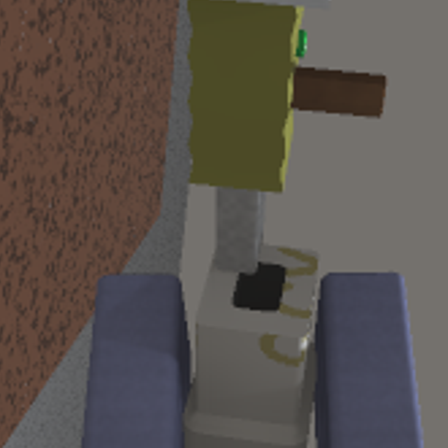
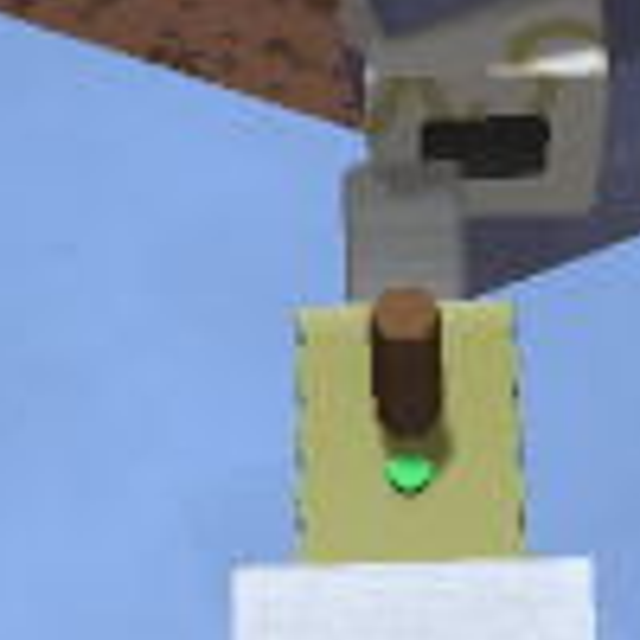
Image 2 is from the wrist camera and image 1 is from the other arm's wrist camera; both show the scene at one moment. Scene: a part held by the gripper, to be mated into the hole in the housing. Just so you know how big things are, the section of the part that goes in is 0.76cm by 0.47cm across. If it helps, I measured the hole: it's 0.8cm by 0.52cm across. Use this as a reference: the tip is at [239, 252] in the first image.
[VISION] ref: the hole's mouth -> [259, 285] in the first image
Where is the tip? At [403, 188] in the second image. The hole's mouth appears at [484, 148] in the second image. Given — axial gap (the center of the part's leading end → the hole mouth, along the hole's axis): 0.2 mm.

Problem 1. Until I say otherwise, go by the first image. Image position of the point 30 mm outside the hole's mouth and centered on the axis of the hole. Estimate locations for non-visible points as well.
[275, 22]
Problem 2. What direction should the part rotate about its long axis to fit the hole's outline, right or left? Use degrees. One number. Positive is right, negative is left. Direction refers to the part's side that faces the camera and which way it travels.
-2
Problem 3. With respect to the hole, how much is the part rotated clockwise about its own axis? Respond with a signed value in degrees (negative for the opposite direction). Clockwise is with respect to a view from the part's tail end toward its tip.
-2
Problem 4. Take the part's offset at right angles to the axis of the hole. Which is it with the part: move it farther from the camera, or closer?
Move it closer to the camera, 5.4 mm.
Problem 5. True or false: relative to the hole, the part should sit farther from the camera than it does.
False
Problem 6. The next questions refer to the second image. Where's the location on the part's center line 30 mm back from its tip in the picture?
[413, 588]
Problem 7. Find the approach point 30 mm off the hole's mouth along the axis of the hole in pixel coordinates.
[509, 554]
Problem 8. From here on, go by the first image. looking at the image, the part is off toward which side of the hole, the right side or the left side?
the left side
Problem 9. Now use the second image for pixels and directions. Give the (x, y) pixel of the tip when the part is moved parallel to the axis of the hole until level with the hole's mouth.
[403, 185]
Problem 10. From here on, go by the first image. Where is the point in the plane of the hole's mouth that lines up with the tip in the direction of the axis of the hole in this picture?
[239, 253]
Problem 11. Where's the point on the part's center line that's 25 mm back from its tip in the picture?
[248, 43]
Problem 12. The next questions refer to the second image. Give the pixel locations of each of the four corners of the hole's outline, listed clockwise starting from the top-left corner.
[420, 118], [551, 115], [545, 177], [419, 180]
